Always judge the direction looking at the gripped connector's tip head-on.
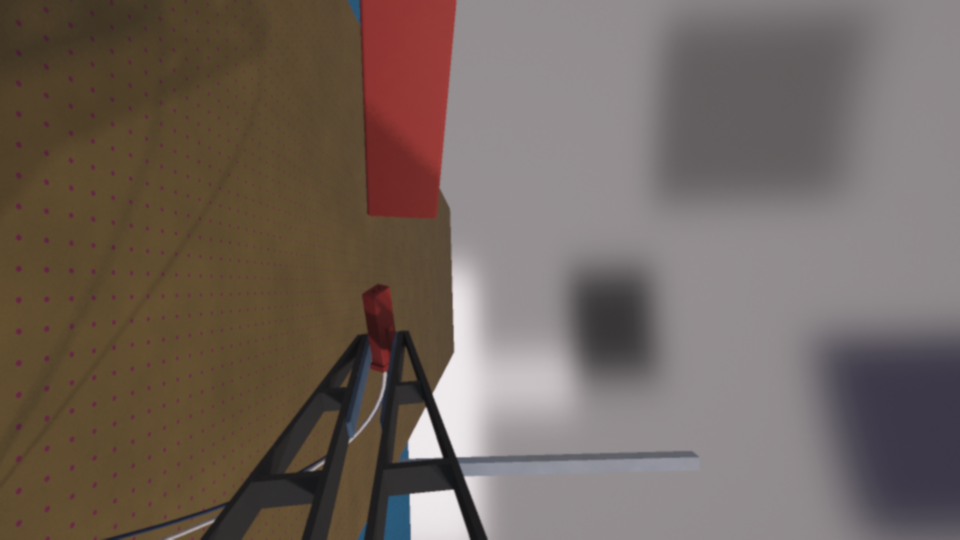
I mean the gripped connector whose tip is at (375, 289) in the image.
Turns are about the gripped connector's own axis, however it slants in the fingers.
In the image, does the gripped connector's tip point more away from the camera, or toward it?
Toward

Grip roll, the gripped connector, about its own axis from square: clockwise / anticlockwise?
Clockwise

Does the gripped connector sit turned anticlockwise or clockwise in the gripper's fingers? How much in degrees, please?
Clockwise, 32 deg
